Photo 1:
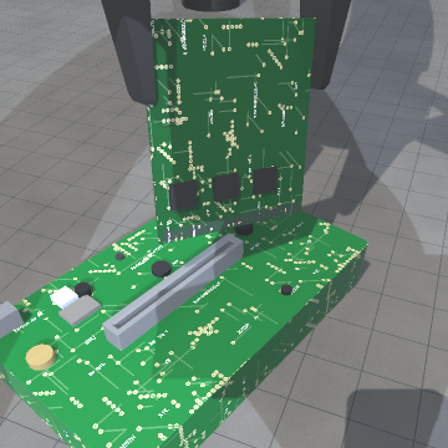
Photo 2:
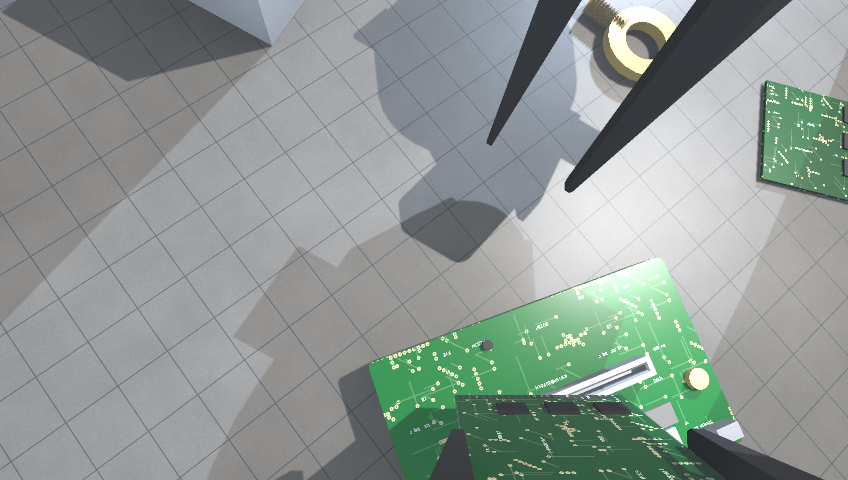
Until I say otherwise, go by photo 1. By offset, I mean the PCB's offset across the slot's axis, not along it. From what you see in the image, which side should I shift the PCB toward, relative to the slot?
The left

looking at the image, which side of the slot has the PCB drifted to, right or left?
right

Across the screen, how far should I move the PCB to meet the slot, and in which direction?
18.7 mm to the left

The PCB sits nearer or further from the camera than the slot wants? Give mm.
Further, 8.6 mm.

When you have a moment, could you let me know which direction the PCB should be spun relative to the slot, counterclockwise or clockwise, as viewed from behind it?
Counterclockwise

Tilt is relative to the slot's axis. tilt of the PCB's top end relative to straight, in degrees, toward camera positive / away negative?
-14.5°
